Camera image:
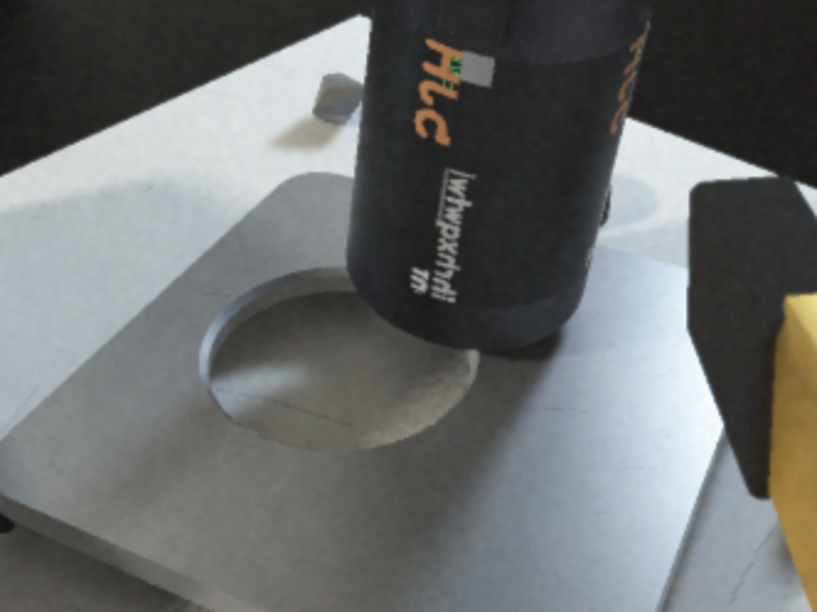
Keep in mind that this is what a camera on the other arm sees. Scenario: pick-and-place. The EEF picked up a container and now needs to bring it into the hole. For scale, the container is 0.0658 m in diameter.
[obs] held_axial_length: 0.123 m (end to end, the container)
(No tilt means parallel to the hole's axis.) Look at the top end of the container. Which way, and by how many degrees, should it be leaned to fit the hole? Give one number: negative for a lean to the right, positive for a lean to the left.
+6°

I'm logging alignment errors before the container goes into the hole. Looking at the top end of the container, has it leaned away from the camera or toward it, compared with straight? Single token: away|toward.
toward

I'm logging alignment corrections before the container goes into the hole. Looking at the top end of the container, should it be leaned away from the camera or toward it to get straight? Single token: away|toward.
away

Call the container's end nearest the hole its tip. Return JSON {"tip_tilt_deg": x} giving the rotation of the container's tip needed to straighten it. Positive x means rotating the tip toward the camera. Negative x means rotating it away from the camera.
{"tip_tilt_deg": 7}

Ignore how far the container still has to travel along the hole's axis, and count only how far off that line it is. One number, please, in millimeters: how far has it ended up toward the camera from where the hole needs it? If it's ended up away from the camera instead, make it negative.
-24.0 mm

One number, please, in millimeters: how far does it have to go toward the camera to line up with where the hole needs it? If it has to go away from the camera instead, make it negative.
+24.0 mm

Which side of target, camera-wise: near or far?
Far.

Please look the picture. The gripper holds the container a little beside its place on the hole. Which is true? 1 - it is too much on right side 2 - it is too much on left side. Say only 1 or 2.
1

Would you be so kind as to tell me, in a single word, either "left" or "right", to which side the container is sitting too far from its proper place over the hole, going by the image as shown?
right
